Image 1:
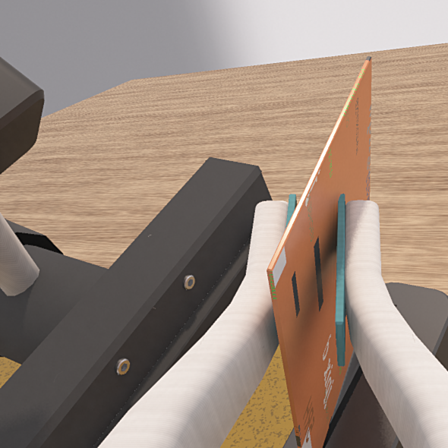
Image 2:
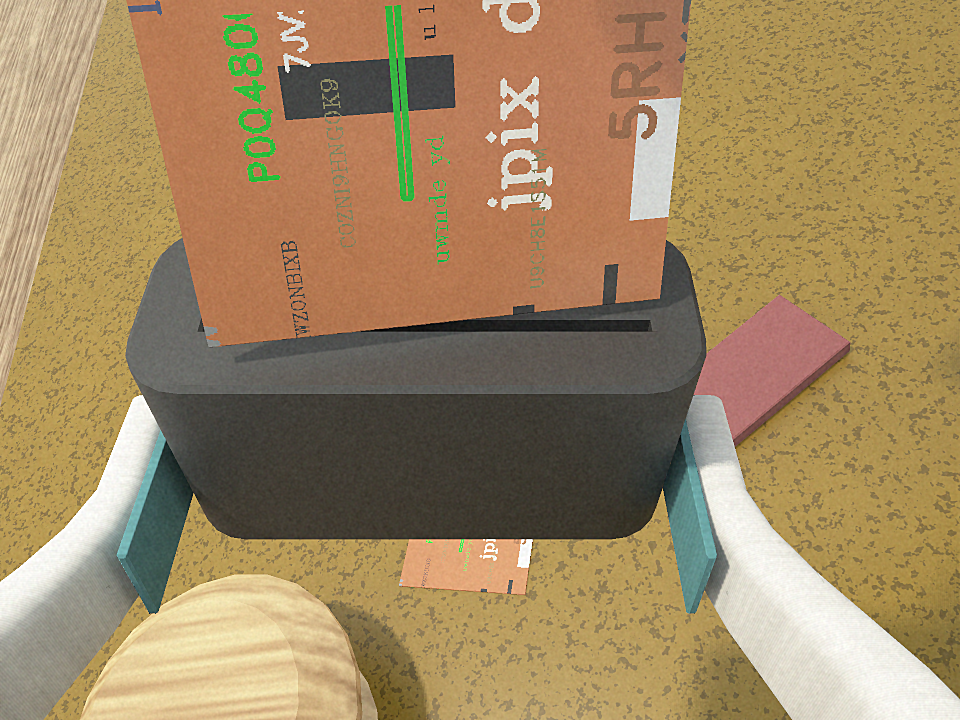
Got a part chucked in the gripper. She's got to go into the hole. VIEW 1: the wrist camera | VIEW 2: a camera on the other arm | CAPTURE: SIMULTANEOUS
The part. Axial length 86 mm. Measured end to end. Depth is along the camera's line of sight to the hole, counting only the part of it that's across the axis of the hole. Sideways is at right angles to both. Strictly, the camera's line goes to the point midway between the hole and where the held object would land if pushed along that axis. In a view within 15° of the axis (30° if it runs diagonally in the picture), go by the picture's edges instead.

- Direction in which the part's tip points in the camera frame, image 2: [0.02, 0.84, 0.54]
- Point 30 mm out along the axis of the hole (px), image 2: [412, 112]

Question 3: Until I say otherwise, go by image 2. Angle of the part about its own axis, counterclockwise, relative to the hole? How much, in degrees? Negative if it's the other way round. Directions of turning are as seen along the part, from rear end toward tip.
+10

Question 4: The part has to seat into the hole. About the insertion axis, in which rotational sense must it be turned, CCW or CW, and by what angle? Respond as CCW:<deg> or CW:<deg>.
CW:10
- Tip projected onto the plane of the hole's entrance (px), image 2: [442, 333]
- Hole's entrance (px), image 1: [351, 386]

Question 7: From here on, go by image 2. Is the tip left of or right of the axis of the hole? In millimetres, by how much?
Right, 1.7 mm

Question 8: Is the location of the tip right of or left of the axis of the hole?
Right

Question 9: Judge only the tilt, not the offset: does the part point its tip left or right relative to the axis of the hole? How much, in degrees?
0 deg
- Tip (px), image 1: [340, 386]
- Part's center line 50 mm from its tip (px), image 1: [334, 272]
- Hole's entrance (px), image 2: [427, 323]
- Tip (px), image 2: [441, 321]
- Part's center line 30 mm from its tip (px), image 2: [426, 61]

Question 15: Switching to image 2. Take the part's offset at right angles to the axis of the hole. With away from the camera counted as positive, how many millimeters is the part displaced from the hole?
-1.9 mm

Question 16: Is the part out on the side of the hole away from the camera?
No
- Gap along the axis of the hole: 2.2 mm
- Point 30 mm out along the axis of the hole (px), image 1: [313, 316]

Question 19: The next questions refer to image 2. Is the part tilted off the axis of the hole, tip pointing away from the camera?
No

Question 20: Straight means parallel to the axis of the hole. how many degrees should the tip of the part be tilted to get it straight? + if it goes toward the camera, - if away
-18°
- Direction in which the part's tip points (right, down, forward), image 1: [0.00, 0.71, 0.71]
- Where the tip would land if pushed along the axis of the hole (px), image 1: [342, 390]

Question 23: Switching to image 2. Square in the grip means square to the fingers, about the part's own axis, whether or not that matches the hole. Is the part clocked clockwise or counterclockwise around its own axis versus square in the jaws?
Clockwise
